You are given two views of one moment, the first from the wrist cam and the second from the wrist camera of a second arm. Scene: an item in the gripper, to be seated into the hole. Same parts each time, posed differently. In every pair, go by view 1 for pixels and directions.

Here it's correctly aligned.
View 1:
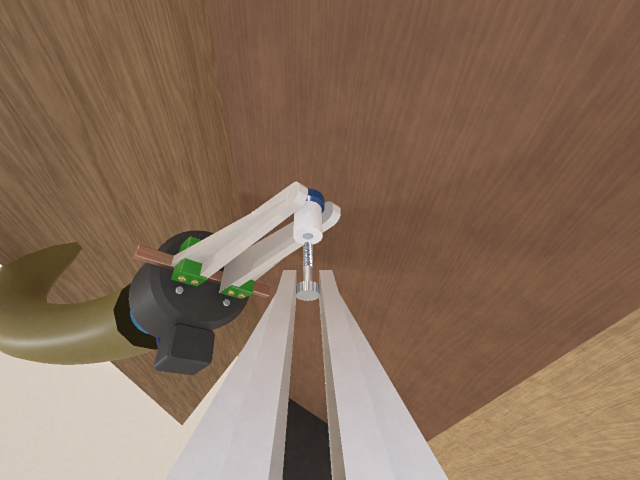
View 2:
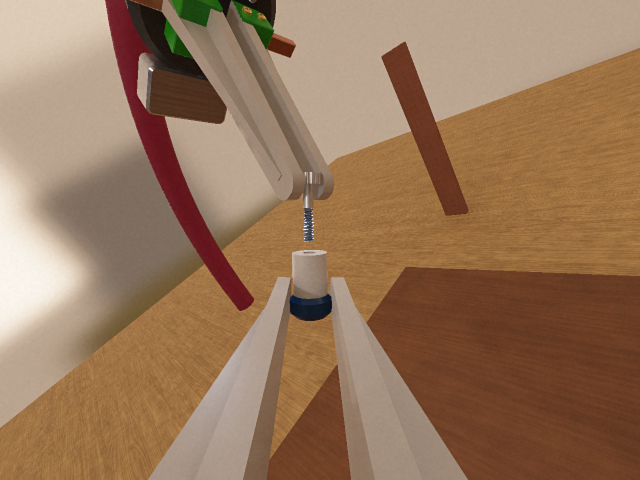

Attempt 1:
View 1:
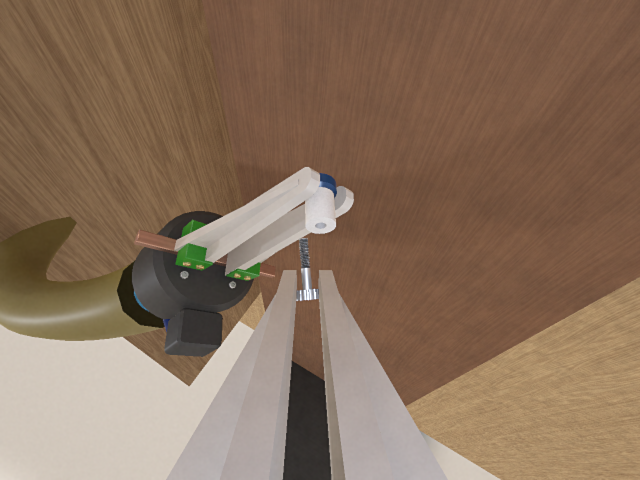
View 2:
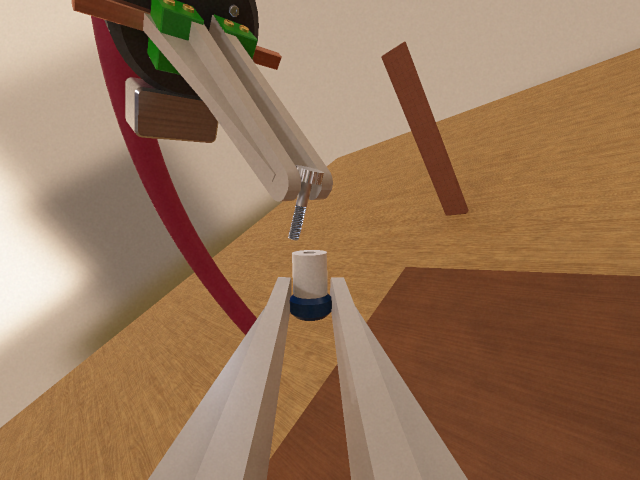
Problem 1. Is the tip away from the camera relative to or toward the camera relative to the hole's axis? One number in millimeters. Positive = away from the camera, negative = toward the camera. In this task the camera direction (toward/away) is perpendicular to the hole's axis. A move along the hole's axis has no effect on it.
+0.3
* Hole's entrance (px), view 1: (320, 225)
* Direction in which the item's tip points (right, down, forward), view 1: [-0.09, -0.98, 0.19]
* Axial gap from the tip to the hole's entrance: 6.0 mm

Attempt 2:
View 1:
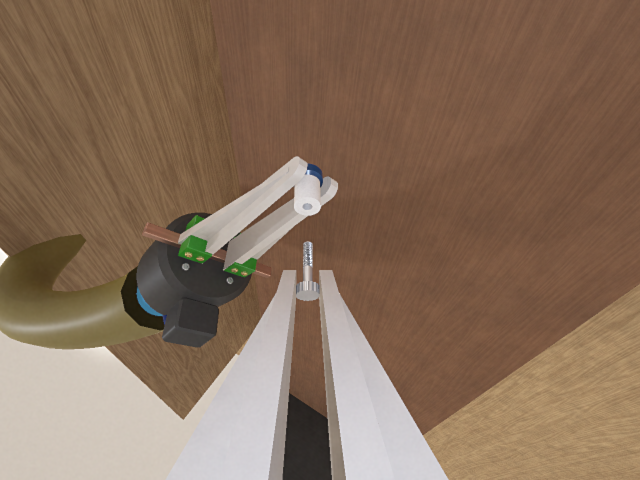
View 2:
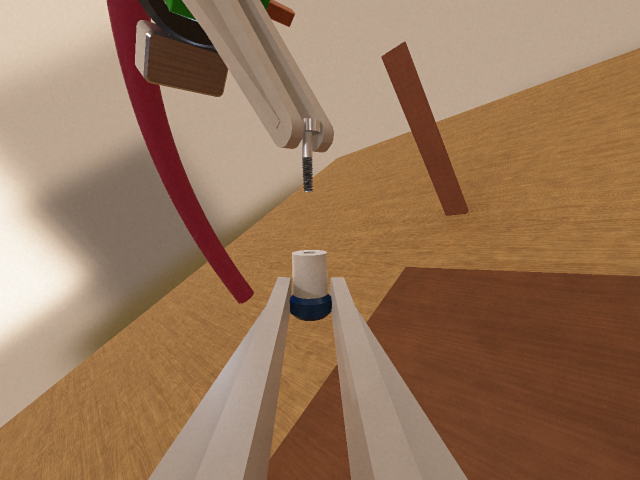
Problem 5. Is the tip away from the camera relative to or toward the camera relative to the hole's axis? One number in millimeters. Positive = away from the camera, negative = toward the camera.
-0.1
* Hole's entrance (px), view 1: (307, 206)
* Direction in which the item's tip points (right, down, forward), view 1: [-0.01, -0.80, 0.60]
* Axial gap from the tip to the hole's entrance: 22.3 mm

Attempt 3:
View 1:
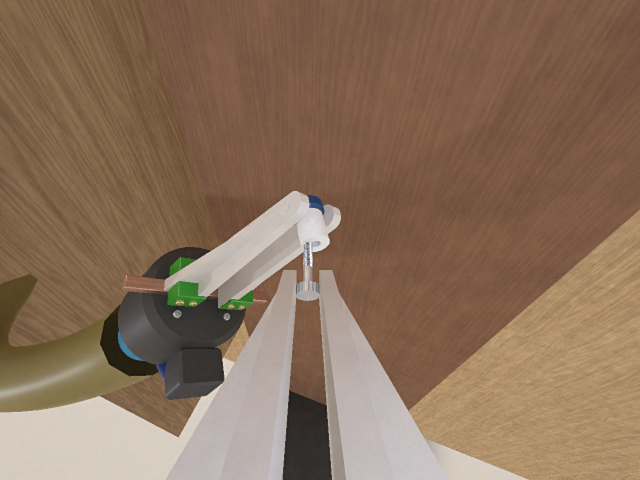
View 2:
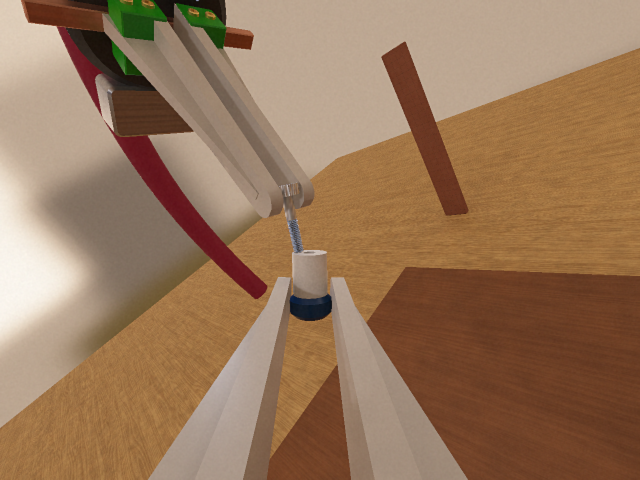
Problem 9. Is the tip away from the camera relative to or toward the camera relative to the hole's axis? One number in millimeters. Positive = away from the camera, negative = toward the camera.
-2.3
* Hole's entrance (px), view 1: (315, 244)
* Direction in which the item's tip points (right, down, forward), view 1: [-0.01, -0.80, 0.60]
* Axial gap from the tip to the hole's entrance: 0.5 mm

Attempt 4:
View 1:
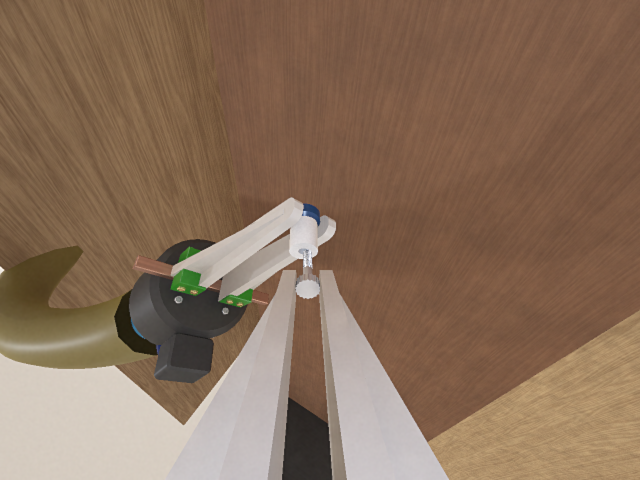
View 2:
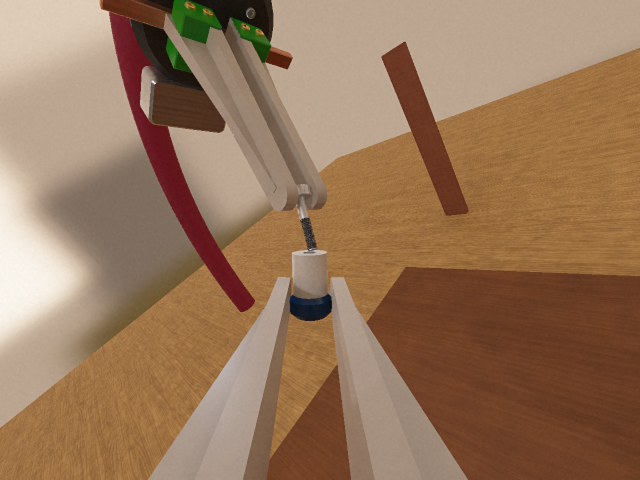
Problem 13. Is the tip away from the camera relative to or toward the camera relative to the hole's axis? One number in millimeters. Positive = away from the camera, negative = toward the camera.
0.0
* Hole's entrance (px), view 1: (303, 251)
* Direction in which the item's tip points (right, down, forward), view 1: [-0.03, -0.52, 0.85]
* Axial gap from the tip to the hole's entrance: 0.8 mm
